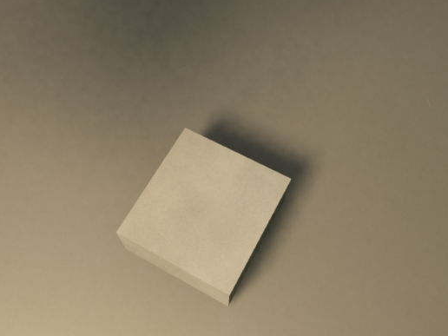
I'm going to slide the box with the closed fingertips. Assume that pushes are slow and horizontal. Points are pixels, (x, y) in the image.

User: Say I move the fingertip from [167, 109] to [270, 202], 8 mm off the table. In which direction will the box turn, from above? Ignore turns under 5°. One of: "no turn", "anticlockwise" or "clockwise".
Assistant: clockwise
